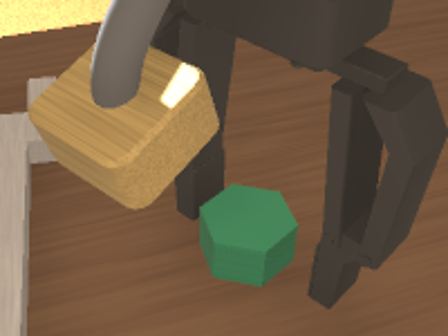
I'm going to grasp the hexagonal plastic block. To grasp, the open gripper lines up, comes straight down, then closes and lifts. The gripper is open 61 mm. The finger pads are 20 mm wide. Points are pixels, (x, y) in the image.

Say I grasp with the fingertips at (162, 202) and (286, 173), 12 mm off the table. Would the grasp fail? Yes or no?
Yes
